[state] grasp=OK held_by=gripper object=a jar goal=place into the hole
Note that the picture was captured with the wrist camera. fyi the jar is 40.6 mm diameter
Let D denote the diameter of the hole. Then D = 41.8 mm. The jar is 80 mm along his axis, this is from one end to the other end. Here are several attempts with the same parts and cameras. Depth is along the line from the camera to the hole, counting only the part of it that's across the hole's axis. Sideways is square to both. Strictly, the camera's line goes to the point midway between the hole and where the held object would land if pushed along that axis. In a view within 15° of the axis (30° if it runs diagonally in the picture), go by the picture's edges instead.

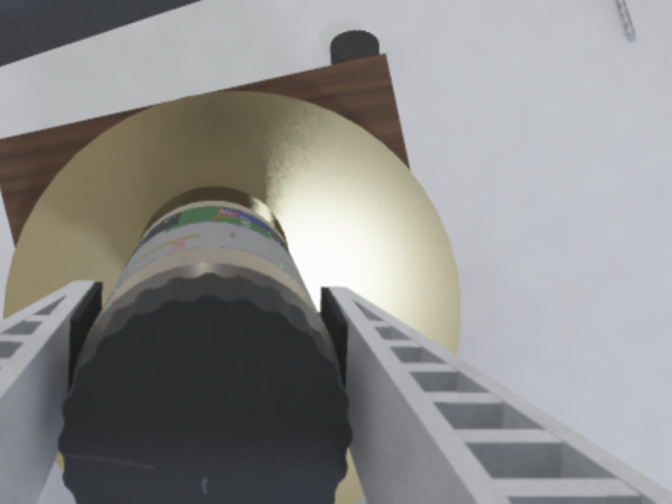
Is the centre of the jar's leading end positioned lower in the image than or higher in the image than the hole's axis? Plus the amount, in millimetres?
lower, 0.1 mm

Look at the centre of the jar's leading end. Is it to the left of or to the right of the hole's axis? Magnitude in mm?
left, 0.2 mm

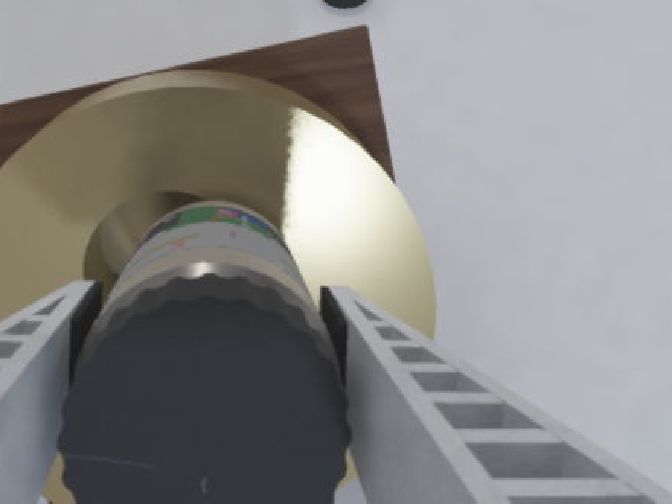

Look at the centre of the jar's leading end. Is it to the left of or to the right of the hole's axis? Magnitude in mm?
right, 11.1 mm

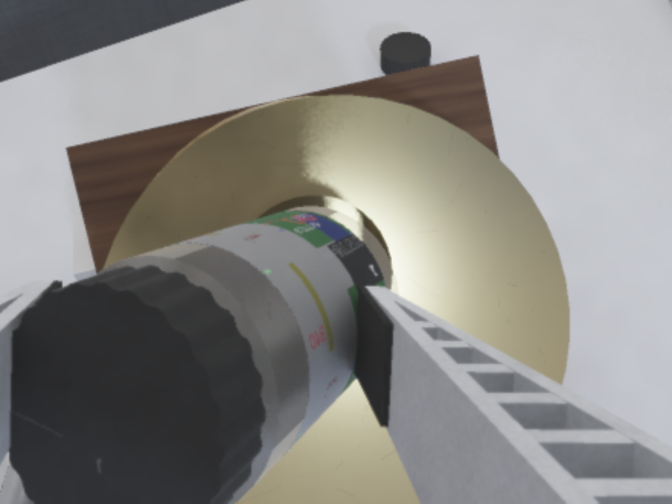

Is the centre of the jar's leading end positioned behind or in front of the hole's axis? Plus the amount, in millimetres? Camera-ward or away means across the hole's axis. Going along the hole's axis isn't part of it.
in front, 0.3 mm

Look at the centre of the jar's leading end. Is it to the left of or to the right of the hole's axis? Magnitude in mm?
left, 0.5 mm

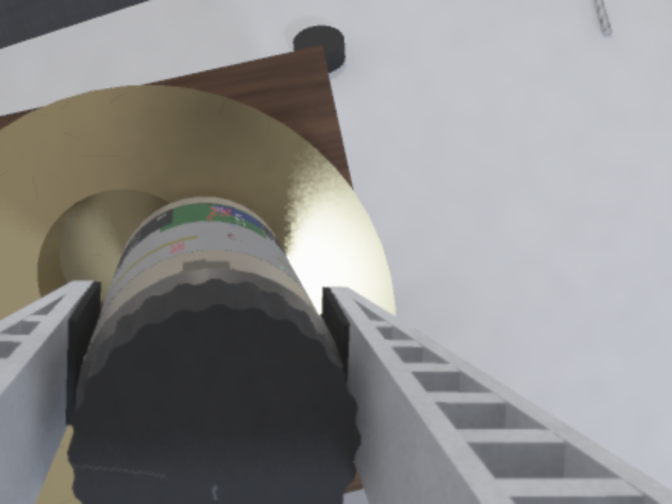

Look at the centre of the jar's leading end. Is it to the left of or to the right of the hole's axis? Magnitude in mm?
right, 19.9 mm
